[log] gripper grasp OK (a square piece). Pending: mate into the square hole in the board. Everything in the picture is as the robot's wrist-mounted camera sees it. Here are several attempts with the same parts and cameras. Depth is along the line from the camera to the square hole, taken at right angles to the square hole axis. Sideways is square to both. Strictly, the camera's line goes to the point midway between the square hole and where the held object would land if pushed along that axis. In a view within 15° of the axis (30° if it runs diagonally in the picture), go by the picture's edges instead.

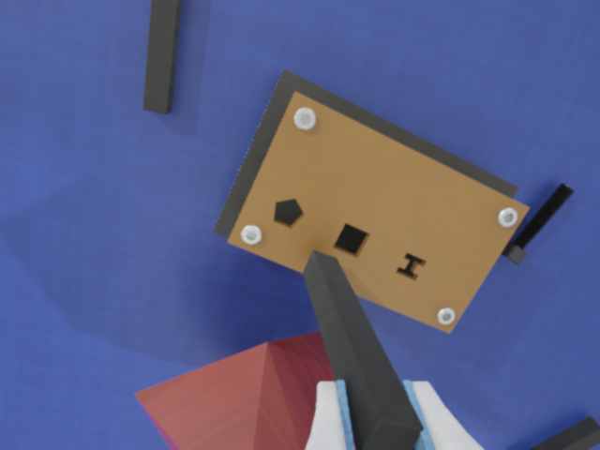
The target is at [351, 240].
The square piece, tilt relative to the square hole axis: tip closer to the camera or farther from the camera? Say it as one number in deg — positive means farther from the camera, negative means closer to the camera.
-3
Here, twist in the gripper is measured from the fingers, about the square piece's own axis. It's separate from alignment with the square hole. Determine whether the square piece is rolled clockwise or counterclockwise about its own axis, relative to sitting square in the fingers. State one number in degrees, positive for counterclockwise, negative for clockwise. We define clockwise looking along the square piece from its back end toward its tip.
-23

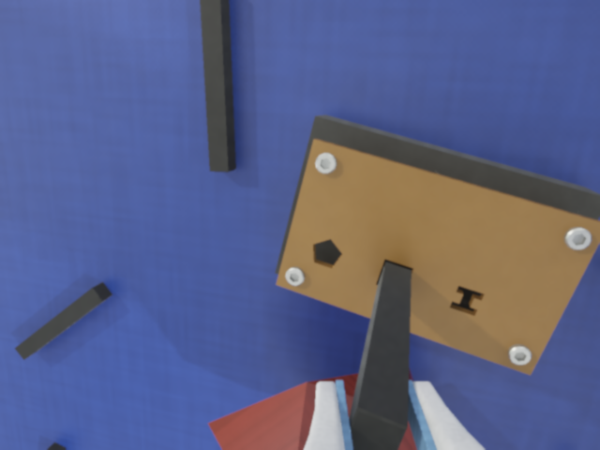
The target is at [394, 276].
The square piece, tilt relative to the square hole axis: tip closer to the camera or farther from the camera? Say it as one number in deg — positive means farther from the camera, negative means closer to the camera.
0
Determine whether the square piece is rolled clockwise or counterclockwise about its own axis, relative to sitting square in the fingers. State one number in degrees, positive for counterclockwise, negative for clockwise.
-15

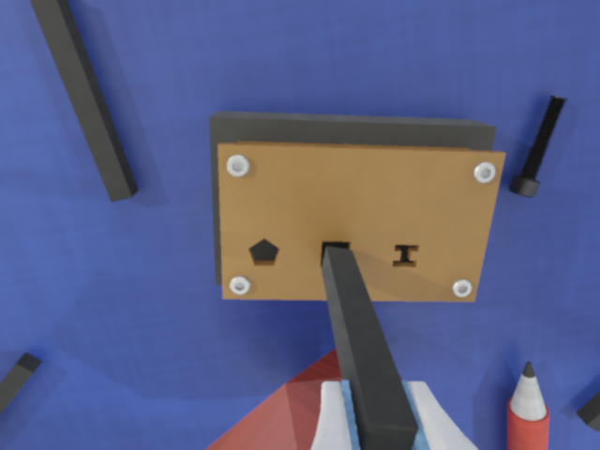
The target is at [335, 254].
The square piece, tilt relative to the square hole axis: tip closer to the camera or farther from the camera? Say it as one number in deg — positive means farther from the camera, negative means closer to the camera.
0
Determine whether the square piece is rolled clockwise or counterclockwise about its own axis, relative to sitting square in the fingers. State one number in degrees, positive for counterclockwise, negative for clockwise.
-10
